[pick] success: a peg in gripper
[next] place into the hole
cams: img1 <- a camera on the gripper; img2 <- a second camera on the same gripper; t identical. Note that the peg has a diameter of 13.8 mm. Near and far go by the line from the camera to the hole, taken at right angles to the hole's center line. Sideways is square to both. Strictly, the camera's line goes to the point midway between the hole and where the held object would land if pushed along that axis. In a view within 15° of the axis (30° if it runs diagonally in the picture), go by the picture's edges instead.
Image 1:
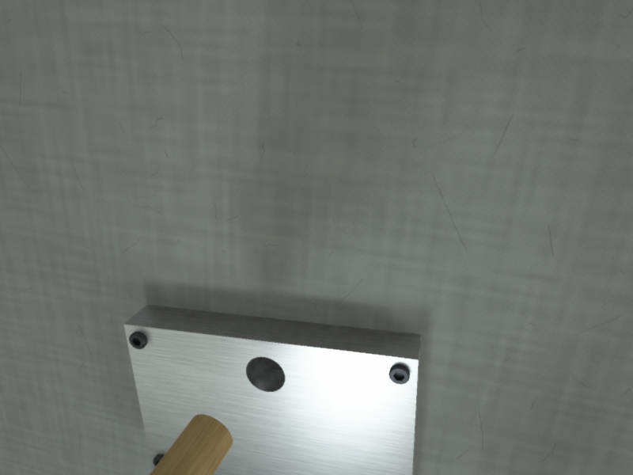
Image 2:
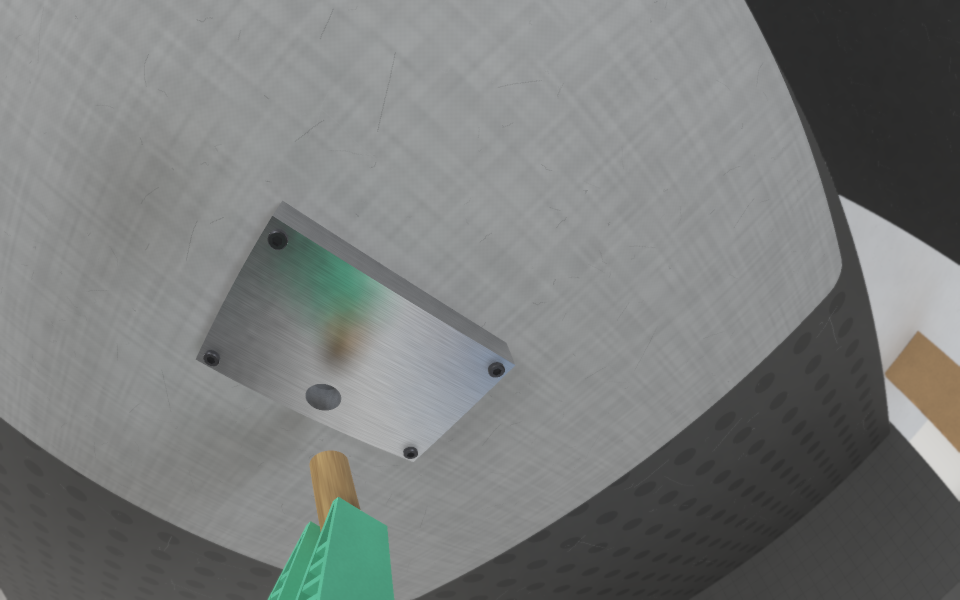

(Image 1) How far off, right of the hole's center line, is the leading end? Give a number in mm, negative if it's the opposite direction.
-5.1

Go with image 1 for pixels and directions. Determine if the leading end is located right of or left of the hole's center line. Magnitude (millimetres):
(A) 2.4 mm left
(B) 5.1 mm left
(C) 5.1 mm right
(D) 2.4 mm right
B

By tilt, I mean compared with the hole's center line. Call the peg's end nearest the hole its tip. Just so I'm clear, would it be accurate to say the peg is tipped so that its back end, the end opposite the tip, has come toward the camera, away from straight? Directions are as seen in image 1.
No

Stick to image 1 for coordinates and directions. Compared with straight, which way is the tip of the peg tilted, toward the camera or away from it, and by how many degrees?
Toward the camera, 11°
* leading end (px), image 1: x=212, y=432
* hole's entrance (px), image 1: x=265, y=374
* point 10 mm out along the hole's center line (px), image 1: x=254, y=393
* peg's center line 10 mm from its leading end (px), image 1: x=191, y=460
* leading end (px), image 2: x=329, y=463
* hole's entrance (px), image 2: x=323, y=397
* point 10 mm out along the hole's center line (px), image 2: x=321, y=415
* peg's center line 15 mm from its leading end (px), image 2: x=335, y=497
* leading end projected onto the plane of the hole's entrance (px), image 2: x=333, y=404
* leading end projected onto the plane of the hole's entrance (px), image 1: x=250, y=370
